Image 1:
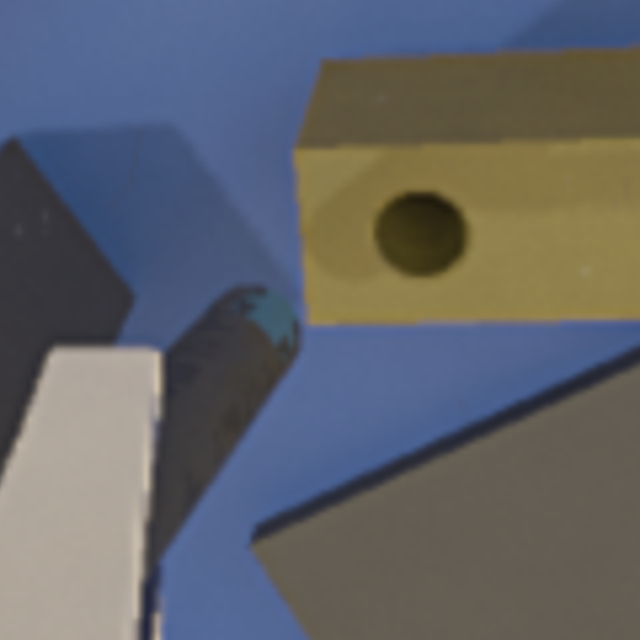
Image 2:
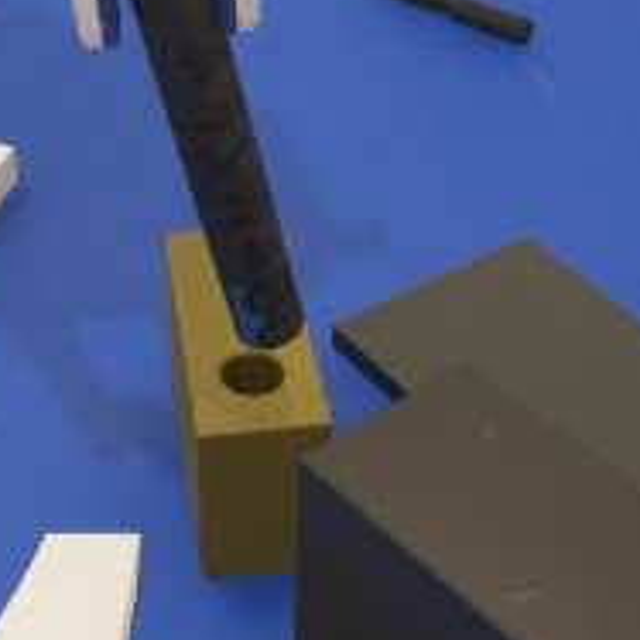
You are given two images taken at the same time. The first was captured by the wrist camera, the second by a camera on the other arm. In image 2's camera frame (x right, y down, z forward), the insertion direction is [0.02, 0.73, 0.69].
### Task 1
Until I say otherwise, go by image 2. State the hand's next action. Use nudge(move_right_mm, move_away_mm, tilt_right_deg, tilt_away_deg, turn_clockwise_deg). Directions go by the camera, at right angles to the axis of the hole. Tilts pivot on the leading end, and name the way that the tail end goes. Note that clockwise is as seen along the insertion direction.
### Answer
nudge(-3.0, 18.4, 12, 5, 0)
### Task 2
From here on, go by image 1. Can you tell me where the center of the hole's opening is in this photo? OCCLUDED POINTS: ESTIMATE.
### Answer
(420, 236)
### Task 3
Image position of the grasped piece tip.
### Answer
(252, 334)
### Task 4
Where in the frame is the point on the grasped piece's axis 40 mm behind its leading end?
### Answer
(172, 431)
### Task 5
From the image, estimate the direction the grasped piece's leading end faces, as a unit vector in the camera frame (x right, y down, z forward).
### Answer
[0.19, -0.06, 0.98]
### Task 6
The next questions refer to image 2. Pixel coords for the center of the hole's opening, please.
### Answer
(253, 372)
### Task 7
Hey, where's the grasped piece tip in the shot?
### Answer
(270, 324)
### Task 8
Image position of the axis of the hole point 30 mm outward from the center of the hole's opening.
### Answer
(252, 245)
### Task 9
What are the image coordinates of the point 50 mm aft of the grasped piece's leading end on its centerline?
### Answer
(199, 84)
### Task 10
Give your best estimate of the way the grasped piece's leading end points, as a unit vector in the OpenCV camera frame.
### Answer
[0.23, 0.66, 0.72]
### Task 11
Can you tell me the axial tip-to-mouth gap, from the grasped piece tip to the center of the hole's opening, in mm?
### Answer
27.3 mm
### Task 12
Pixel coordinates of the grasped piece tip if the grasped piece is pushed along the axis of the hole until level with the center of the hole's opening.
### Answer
(269, 440)
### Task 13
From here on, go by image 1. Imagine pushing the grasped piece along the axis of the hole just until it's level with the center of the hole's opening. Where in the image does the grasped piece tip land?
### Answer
(278, 243)
